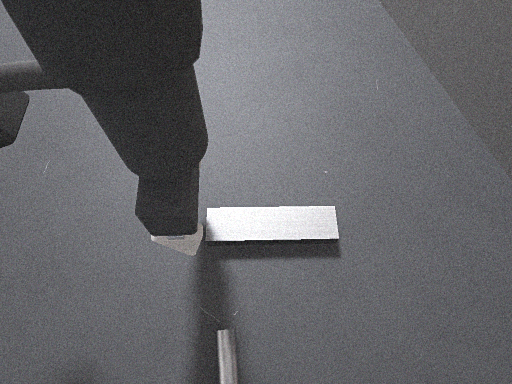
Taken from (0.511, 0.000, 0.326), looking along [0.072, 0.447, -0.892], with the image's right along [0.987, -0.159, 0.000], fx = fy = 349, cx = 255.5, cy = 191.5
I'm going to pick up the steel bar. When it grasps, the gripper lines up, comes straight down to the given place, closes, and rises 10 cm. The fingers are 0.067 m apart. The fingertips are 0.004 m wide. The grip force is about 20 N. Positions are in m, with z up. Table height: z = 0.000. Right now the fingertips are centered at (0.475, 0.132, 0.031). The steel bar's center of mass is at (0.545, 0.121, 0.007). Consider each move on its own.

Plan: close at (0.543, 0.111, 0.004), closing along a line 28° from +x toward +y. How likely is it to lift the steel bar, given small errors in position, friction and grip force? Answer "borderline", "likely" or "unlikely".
unlikely

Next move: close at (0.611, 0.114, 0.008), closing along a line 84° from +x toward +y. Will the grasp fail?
Yes

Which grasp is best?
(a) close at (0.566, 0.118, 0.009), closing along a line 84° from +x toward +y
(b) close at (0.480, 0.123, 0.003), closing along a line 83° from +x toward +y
(a)

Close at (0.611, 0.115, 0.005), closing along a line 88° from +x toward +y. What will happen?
It slips out as the fingers close.

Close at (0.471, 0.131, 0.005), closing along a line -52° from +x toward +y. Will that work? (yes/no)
no

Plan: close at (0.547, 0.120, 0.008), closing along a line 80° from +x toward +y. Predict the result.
It's held firmly, and lifts cleanly.

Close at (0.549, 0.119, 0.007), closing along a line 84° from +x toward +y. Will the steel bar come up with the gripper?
Yes

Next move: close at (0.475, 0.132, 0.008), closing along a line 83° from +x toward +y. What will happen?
The fingers miss it, and close on air.

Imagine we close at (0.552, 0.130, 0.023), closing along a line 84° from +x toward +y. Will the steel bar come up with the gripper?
No.
